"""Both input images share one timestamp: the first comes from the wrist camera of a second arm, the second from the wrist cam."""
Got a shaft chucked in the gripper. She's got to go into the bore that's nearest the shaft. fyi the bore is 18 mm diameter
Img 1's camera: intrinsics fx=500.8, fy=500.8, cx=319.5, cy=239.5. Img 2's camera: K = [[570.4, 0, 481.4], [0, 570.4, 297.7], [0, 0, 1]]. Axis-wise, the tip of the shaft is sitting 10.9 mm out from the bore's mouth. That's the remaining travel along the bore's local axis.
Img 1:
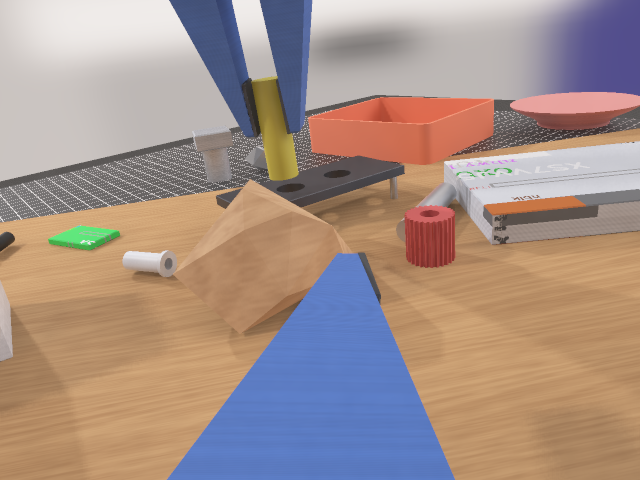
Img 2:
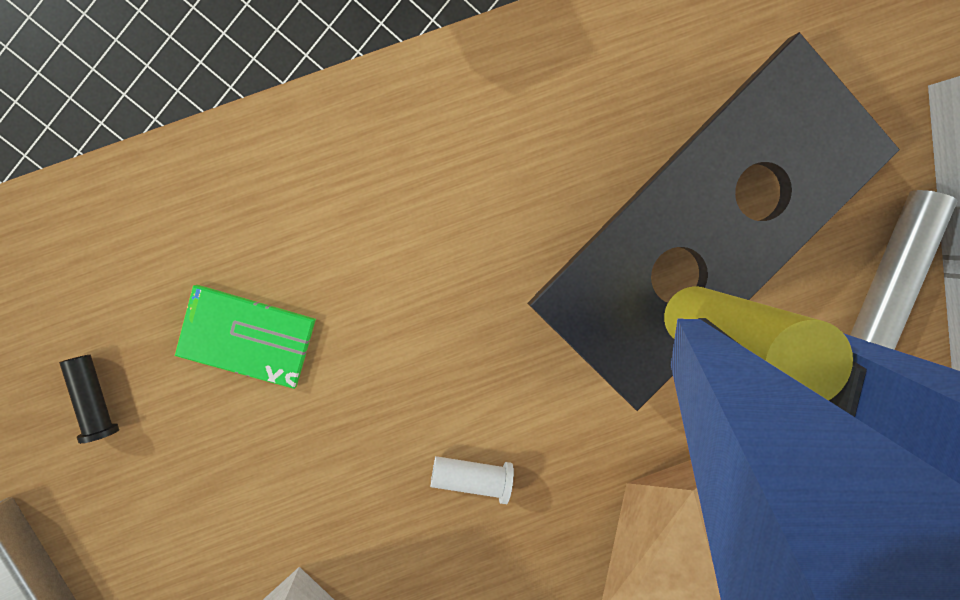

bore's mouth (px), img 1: (290, 187)
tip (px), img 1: (284, 175)
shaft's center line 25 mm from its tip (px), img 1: (276, 134)
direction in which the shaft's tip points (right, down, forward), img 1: [0.14, 0.90, 0.40]
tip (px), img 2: (693, 316)
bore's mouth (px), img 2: (679, 276)
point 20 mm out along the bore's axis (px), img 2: (709, 281)
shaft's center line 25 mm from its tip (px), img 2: (734, 332)
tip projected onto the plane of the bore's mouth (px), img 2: (678, 311)
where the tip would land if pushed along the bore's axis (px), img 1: (286, 193)

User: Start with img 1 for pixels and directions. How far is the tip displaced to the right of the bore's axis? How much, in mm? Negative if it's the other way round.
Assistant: -3.0

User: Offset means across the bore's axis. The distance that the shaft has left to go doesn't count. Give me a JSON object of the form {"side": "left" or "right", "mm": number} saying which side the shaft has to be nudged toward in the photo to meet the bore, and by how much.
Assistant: {"side": "right", "mm": 3.0}

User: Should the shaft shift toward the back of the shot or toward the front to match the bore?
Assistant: Toward the back

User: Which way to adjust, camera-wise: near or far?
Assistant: Far.

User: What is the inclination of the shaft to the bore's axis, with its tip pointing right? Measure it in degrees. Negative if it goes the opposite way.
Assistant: 2

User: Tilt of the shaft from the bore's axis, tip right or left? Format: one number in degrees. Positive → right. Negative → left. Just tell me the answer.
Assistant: 2

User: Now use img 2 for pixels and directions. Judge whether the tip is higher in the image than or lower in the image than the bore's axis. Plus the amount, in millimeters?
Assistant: 10.5 mm lower
